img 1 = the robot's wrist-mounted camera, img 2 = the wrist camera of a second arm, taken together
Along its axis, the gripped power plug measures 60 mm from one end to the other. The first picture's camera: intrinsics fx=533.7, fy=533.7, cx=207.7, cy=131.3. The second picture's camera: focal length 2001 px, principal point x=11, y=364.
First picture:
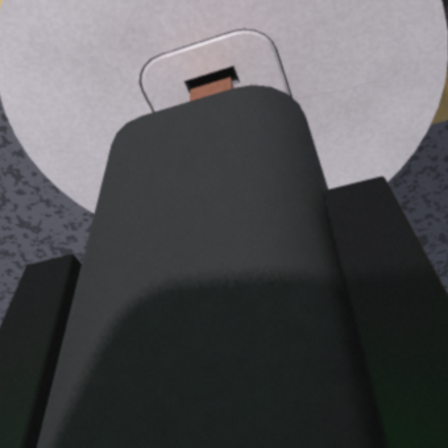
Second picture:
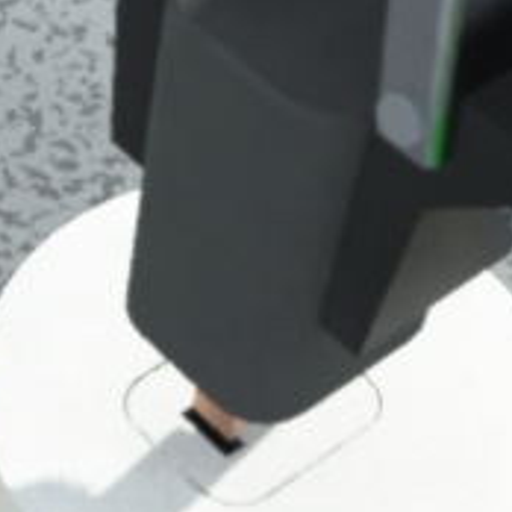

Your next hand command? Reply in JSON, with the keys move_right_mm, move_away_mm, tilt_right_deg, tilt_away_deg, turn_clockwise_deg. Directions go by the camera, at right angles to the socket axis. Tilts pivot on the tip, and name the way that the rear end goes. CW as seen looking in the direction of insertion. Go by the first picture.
{"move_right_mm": 0.0, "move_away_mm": 0.1, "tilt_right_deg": 0, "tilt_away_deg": 0, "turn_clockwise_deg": 0}
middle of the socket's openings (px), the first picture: x=225, y=114
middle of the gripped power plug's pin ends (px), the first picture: x=225, y=118
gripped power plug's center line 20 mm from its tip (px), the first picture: x=228, y=211
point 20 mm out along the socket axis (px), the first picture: x=228, y=204
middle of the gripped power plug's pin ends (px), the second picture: x=255, y=394
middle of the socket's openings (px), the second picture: x=253, y=402
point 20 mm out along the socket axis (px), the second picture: x=280, y=289
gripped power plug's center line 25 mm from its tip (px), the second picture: x=289, y=249
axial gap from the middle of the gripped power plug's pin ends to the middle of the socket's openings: 1.4 mm
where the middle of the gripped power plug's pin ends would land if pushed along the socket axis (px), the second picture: x=253, y=401
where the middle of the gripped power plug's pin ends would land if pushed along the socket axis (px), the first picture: x=225, y=113

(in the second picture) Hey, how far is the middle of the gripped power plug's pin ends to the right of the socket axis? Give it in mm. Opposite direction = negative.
0.1
